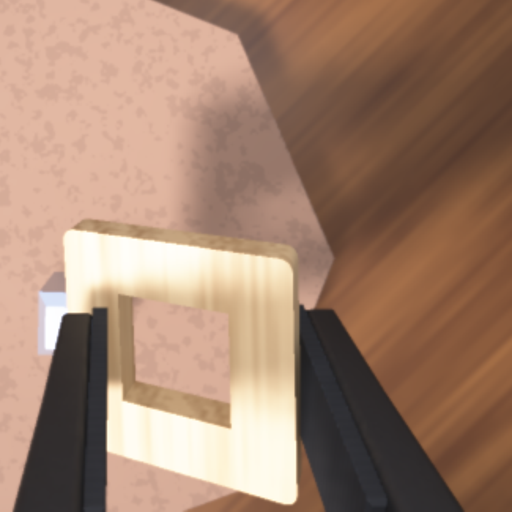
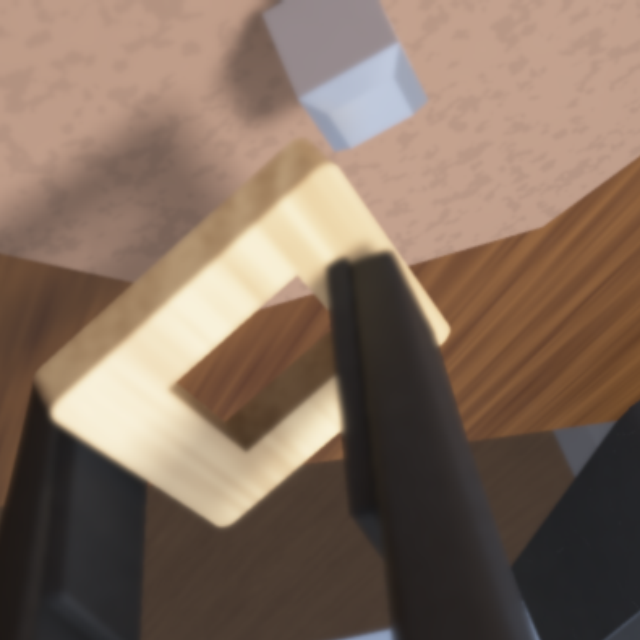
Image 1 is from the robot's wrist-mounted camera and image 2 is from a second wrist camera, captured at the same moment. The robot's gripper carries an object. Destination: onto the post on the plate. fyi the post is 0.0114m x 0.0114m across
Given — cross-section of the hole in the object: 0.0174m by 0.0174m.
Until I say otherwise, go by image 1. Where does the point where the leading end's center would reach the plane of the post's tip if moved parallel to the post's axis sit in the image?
(186, 306)

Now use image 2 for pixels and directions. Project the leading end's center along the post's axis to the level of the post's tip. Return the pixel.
(208, 231)

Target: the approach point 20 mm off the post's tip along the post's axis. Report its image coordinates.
(442, 269)

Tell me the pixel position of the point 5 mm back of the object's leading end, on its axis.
(269, 367)

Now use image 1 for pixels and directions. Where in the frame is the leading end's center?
(184, 340)

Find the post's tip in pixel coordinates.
(65, 328)

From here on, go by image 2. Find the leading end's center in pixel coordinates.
(246, 339)

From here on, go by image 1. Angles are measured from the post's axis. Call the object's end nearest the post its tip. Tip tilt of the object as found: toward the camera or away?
As found, the tip is tilted 15° toward the camera.

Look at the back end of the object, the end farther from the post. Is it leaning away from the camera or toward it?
Away

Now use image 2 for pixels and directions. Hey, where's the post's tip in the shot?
(371, 114)

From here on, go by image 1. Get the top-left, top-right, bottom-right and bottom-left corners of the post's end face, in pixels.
(46, 307), (85, 308), (85, 350), (45, 348)

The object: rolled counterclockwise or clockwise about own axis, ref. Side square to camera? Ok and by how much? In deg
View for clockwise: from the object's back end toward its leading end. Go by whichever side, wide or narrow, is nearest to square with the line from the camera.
29° counterclockwise

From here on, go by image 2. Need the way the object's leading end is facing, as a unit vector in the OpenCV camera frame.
[-0.46, -0.64, 0.62]

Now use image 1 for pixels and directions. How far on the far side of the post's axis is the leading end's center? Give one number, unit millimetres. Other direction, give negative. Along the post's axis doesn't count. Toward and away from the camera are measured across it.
-11.5

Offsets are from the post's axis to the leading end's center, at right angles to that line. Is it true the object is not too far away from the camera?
Yes

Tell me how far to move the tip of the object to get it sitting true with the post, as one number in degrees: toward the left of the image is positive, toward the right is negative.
14°

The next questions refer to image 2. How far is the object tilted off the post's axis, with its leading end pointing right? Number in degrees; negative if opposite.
-16

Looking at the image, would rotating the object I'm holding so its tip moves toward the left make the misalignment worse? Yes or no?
Yes
